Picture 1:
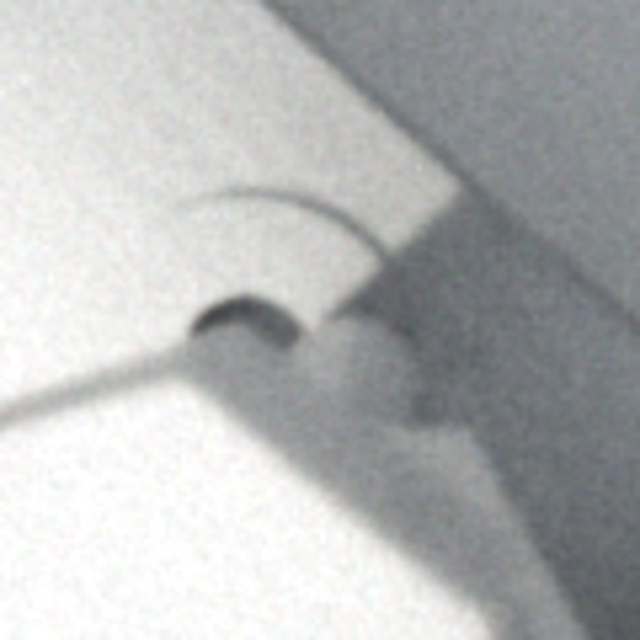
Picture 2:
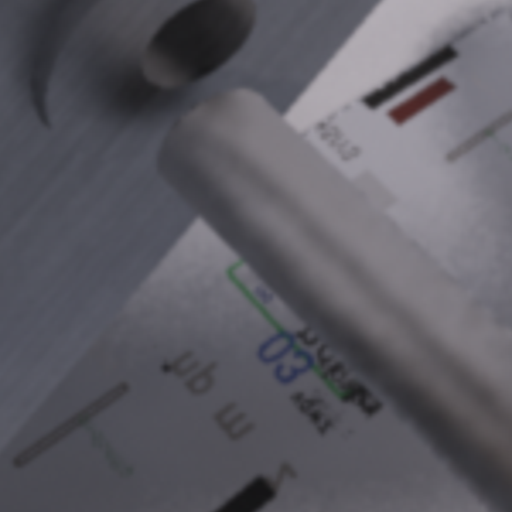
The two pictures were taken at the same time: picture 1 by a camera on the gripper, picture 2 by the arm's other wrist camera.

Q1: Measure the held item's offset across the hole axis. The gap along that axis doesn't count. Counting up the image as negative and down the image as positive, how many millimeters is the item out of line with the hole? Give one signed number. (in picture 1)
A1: +1 mm
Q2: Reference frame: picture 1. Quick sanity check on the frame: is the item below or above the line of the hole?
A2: Below
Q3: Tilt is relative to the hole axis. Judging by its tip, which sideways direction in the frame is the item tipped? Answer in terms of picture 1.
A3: Right
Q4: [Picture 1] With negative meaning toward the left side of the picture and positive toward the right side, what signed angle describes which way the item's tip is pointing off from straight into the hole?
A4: +2°
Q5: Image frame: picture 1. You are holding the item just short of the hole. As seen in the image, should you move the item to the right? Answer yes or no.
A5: No
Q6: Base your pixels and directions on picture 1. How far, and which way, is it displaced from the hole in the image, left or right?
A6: 6 mm right
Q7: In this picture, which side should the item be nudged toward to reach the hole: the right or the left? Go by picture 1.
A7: It should be nudged toward the left.
